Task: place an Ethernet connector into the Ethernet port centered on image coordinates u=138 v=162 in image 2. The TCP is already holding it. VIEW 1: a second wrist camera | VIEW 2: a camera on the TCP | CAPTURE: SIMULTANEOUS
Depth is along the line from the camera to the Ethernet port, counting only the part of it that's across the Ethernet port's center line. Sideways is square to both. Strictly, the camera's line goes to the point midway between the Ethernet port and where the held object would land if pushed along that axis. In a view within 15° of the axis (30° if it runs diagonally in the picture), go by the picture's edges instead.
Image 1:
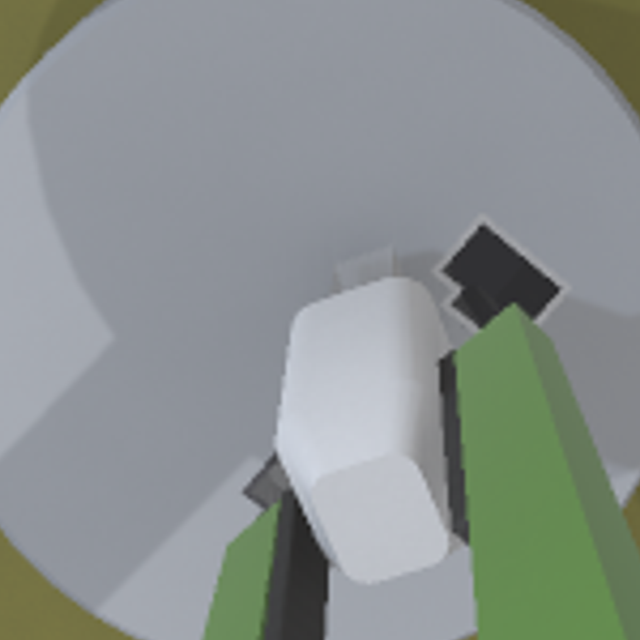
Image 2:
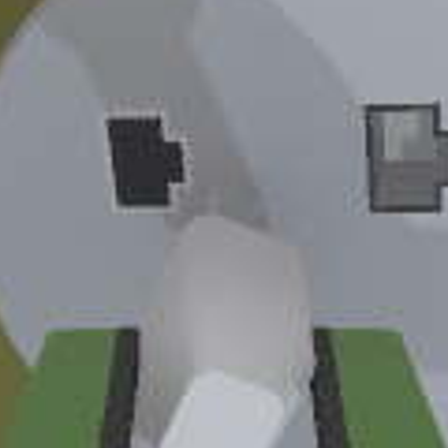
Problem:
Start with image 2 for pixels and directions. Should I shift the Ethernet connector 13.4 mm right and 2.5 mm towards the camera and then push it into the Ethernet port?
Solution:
No. That move goes the wrong way. Tilt the Ethernet connector's back end 9° left and 6° away from the camera, pivoting on its tip. Turn it 29° counterclockwise, as seen from its back end. Move the Ethernet connector 13.4 mm left and 2.5 mm towards the camera. Then push it straight in.
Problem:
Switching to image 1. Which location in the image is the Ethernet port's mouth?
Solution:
(501, 279)
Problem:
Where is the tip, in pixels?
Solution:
(381, 300)
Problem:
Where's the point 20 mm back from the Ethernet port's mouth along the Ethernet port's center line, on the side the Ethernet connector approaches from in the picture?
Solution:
(545, 334)
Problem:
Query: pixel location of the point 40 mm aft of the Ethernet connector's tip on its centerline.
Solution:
(380, 504)
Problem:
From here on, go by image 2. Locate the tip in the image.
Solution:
(222, 234)
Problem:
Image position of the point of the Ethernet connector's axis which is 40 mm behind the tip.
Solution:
(221, 415)
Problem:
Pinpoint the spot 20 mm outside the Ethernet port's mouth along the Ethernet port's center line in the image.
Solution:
(92, 231)
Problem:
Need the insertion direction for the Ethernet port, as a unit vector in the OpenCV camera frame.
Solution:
[0.19, -0.39, 0.90]
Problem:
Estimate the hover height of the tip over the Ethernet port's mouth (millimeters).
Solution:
1.2 mm
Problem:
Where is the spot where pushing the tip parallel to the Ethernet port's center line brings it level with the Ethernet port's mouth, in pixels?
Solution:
(224, 230)
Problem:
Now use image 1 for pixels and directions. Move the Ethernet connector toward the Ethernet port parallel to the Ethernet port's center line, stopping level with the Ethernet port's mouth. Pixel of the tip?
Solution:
(379, 297)
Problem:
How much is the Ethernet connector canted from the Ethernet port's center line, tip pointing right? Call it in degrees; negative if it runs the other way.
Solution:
7
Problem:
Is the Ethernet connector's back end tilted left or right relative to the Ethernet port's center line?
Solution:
Left
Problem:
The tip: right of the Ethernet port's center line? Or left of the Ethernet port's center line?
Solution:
Left
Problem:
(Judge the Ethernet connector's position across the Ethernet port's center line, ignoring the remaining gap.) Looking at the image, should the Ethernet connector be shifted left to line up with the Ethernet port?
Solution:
No
